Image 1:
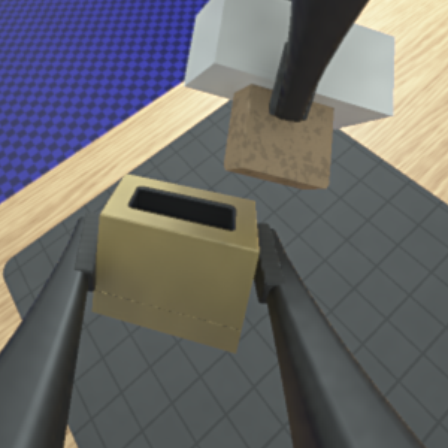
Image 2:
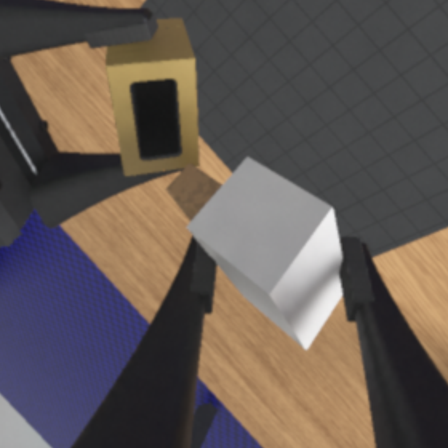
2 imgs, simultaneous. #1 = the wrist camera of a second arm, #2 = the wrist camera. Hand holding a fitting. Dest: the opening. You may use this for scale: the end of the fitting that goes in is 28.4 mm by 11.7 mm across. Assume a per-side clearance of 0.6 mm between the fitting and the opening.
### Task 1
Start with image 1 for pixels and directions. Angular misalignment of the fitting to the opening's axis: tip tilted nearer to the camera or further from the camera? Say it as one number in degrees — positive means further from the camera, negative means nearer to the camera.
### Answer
-33.6

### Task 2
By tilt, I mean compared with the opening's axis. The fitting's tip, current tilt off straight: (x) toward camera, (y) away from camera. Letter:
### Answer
x

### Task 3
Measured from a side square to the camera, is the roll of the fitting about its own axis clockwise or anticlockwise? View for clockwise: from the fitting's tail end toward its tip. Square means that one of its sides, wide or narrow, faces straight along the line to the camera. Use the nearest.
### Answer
anticlockwise

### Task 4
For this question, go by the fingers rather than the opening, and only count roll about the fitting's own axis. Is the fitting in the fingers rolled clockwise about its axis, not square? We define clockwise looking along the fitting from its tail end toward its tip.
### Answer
no

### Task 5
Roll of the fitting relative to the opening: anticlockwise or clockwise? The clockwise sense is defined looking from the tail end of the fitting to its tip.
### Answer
anticlockwise

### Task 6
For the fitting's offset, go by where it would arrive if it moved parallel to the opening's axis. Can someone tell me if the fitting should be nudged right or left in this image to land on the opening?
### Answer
It should be nudged left.

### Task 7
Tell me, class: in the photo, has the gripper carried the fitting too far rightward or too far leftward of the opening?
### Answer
It has carried it too far rightward.

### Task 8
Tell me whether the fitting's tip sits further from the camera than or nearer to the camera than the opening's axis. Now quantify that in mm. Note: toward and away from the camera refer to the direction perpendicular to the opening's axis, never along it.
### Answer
further, 10 mm
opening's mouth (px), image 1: (182, 206)
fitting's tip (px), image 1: (274, 179)
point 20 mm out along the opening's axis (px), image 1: (192, 144)
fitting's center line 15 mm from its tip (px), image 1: (279, 130)
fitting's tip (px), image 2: (191, 196)
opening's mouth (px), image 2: (157, 122)
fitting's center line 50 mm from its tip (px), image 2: (313, 286)
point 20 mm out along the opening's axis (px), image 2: (162, 161)
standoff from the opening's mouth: 10 mm
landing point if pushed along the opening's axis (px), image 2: (187, 175)
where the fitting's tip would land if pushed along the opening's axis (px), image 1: (267, 210)
